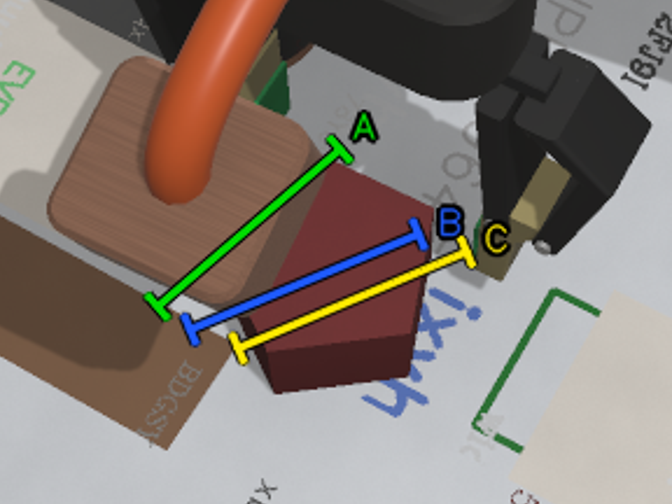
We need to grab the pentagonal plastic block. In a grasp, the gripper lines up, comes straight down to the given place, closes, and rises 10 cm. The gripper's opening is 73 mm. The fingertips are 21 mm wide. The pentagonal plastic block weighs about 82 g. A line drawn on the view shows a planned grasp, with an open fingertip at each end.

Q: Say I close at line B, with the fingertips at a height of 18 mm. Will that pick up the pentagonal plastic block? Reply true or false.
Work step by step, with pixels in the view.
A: Open fingertips: [190, 329] and [418, 234]
Way in: a finger hits the pentagonal plastic block at [430, 229].
Answer: false
